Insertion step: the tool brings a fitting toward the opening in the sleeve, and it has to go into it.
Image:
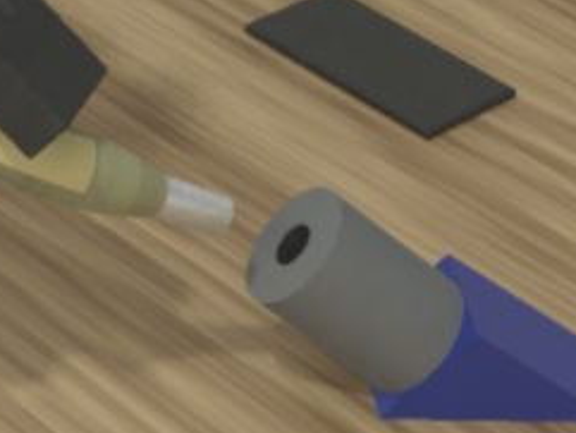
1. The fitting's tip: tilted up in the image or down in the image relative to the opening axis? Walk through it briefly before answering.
Tip at (221, 217)
30 mm back along its center line: (59, 164)
If it were straight, that would be at (83, 114)
The difference has a component of 53.7 px down in the image
At about 6.48 px/mm, that's 53.7 / 6.48 = 8.3 mm
Its tail end leans asin(8.3 / 30) = 16° that way, so its tip points up in the image
=> up
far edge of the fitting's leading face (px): (212, 210)
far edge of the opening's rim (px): (283, 237)
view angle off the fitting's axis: 61°
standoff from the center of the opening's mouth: 14.3 mm
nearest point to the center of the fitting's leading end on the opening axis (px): (229, 197)
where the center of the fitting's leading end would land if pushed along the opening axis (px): (285, 264)
